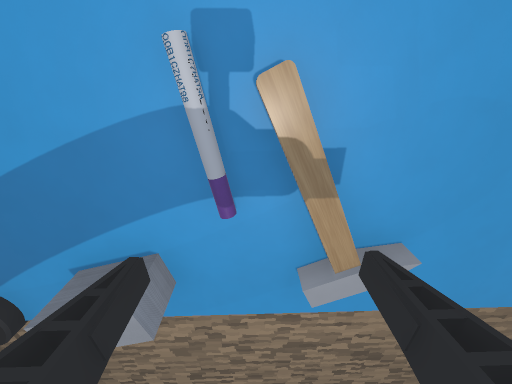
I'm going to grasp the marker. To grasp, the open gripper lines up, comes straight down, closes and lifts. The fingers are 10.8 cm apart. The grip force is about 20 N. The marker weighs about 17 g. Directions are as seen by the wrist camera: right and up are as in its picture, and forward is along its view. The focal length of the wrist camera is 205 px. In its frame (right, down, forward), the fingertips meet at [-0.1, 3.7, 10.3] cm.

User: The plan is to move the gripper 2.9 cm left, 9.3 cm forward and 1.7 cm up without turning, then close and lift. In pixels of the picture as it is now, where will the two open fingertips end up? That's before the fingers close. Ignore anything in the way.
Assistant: [169, 214] and [281, 212]

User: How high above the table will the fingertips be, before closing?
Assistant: 0.5 cm

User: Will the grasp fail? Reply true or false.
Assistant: false
